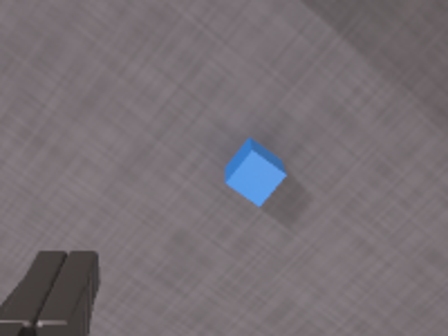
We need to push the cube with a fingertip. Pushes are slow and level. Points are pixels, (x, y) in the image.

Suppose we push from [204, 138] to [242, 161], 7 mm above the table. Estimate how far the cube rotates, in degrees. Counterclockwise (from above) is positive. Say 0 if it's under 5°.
0
